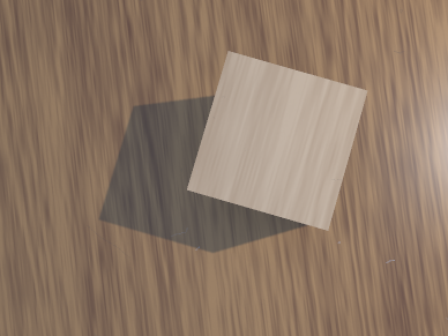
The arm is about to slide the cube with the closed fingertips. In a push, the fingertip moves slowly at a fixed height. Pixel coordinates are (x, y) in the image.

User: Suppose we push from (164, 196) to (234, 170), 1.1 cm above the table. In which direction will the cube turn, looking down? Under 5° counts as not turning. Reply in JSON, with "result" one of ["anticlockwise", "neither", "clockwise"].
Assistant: {"result": "anticlockwise"}
